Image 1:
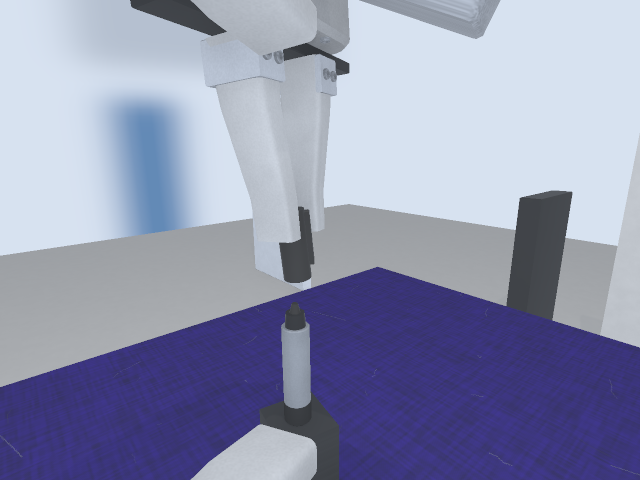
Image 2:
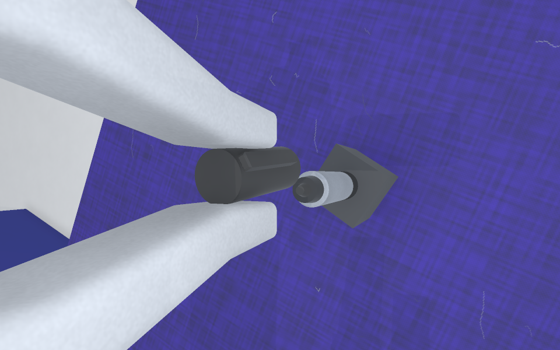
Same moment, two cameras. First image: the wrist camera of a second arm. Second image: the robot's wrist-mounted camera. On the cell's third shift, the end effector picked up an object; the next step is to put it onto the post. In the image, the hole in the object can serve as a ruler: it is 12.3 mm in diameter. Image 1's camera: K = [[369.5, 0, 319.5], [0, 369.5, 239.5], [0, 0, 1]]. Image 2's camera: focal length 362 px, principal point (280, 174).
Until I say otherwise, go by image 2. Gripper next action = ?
Tilt the object's tail end 5 deg toward the top of the picture and 3 deg nearer to the camera, pivoting on its leading end. Move the object 8 mm toward the bottom of the picture and 2 mm nearer to the camera. Then guide it straight on.
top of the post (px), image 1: (294, 303)
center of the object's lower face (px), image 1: (297, 277)
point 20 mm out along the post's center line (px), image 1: (293, 265)
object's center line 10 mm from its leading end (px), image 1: (295, 259)
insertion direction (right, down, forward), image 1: [0.01, 0.97, 0.25]
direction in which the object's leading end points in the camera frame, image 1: [0.10, 0.95, 0.29]
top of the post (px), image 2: (299, 190)
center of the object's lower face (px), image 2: (281, 167)
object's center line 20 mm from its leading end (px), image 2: (250, 172)
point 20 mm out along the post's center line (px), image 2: (277, 193)
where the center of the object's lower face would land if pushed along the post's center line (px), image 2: (293, 168)
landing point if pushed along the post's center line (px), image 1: (298, 296)
